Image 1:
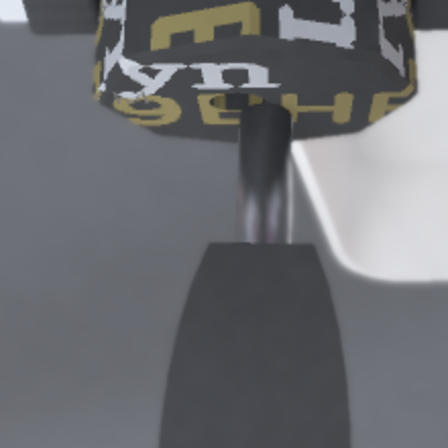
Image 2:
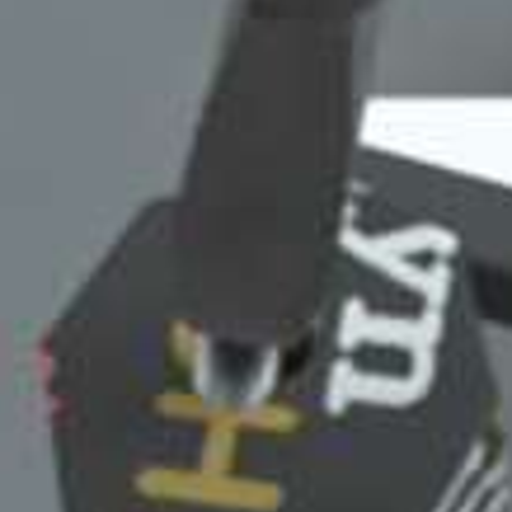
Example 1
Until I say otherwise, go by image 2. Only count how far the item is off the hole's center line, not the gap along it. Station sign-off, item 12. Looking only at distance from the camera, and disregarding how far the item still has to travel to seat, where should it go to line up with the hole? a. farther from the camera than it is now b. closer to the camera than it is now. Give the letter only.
a
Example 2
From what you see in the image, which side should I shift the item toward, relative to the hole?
The right
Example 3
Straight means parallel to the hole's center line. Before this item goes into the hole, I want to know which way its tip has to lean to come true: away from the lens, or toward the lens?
Toward the lens
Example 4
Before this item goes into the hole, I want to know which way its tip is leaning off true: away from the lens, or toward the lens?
Away from the lens
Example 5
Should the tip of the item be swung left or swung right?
It should be swung right.
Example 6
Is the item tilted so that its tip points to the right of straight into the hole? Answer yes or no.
no
